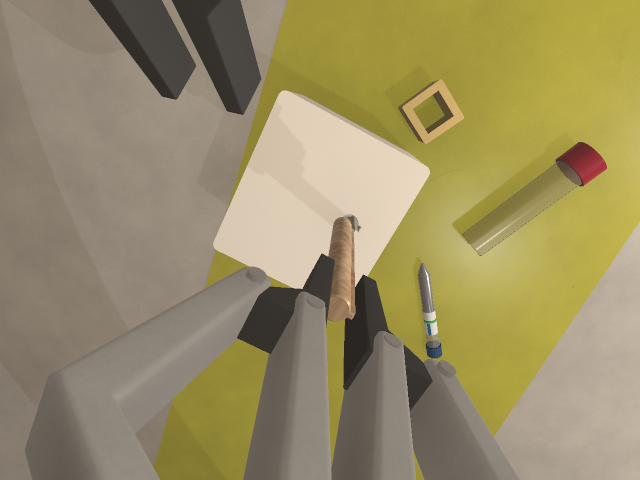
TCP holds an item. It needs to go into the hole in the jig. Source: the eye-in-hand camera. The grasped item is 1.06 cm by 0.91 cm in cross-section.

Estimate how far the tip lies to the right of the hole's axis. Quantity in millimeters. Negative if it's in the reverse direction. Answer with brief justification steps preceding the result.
Tip at (342, 225), hole at (348, 223)
Gap along the axis ≈ 3.9 mm
Pushed straight in, it lands at (342, 223)
Its miss has a component of 5.8 px to the left
Scale that way ≈ 1.96 px/mm
Offset = 5.8 / 1.96 = 3.0 mm
Answer: -3.0
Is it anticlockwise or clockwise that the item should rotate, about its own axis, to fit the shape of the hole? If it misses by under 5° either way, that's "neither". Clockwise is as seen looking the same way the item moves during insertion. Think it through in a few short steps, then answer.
Across its tip, its midline runs from (333, 221) to (350, 229)
Matched to the hole, that would run from (333, 221) to (350, 229)
So it's rolled about 0°
Answer: neither
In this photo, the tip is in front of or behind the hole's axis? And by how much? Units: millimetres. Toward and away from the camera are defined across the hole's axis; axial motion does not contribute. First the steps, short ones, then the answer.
Tip at (342, 225), hole at (348, 223)
Gap along the axis ≈ 3.9 mm
Pushed straight in, it lands at (342, 223)
Its miss has a component of 0.2 px toward the viewer
Scale that way ≈ 1.88 px/mm
Offset = 0.2 / 1.88 = 0.1 mm
Answer: 0.1 mm in front
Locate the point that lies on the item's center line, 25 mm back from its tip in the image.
(341, 241)
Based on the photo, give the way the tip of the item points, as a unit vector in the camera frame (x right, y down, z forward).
[0.07, -0.33, 0.94]
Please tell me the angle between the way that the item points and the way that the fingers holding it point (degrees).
0
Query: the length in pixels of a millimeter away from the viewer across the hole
1.9
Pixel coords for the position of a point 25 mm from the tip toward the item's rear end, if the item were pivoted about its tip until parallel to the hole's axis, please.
(340, 241)
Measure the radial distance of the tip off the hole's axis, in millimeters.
3.0
